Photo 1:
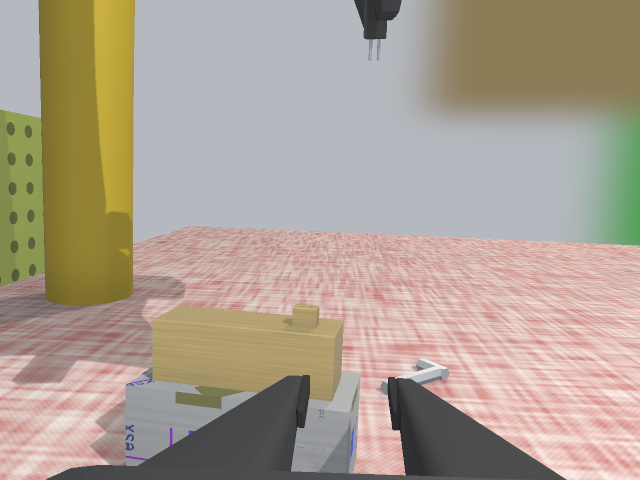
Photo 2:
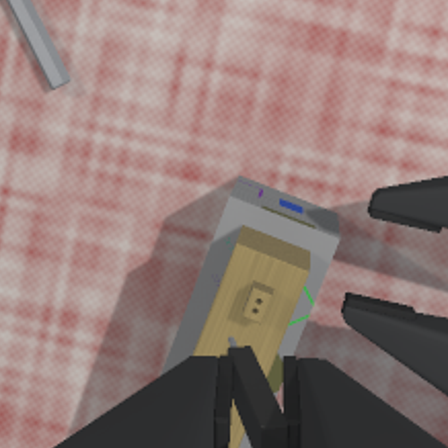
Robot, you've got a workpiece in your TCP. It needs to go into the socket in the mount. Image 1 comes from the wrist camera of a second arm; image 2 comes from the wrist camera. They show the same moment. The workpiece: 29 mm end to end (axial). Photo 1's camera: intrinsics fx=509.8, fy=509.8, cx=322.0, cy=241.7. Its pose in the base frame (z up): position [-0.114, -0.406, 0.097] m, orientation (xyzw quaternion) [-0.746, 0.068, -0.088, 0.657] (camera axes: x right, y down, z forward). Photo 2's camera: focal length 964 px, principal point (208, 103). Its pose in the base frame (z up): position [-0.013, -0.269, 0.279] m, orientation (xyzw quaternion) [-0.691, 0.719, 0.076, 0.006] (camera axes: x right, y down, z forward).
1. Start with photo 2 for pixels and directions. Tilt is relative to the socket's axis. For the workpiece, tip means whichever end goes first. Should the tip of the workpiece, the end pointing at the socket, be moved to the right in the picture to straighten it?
Yes
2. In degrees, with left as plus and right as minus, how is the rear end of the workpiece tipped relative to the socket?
-17°
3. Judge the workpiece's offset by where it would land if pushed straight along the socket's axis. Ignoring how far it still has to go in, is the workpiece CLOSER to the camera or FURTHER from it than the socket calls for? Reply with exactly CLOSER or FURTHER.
CLOSER
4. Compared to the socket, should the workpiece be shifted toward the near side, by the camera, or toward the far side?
Toward the far side, 17.5 mm.
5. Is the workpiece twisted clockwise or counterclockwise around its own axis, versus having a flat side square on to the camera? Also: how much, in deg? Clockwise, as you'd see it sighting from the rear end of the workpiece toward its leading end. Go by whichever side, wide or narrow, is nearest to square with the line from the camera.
Can't tell exactly from this view: somewhere between 48 degrees clockwise and 15 degrees clockwise. I'd look again from closer, or from another side.
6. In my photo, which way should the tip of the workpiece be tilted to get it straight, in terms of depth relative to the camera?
Away from the camera
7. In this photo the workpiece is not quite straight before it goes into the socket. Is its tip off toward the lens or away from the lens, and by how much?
Toward the lens, 2°
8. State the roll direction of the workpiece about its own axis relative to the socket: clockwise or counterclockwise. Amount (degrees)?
Hard to tell from this view: probably between 7 degrees counterclockwise and 39 degrees counterclockwise. A closer look or another angle would help.
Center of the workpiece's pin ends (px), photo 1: (374, 60)
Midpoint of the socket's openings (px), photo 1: (306, 306)
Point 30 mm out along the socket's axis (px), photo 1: (309, 211)
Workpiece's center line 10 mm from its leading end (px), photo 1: (375, 24)
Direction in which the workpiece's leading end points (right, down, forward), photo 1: [0.01, 0.91, 0.41]
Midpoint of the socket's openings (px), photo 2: (257, 306)
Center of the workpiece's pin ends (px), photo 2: (230, 346)
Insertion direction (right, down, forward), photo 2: [0.11, -0.10, 0.99]
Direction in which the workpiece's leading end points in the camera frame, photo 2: [-0.17, -0.20, 0.97]
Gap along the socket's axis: 76.2 mm
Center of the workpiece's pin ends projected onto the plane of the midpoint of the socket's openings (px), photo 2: (260, 233)
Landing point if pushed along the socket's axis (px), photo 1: (361, 306)
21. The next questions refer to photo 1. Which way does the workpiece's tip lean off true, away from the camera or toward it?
Away
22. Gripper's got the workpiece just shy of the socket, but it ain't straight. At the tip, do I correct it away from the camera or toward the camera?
Toward
